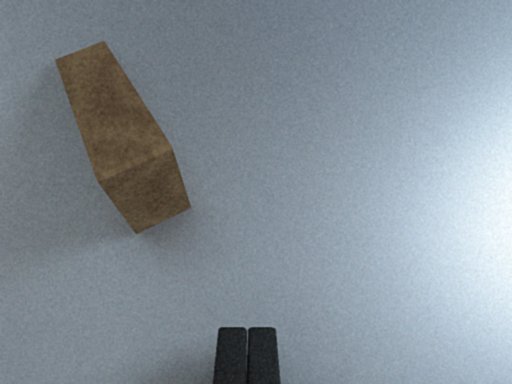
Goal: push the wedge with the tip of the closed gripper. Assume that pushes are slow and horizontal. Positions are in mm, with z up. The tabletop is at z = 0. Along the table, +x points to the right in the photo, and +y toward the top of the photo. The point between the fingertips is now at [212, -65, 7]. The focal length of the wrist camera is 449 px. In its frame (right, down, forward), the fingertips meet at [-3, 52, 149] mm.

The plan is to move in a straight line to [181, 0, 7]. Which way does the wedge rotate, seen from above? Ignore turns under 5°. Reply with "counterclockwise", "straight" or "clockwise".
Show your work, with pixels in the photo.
The push goes from [246, 350] to [168, 172].
In the photo, it goes mostly up.
The center of mass is at [121, 135]. Projected to the push's height, it's at [128, 147].
The push's line passes right of the center of mass.
Pushing up, right of the center of mass, turns it counterclockwise.
Answer: counterclockwise
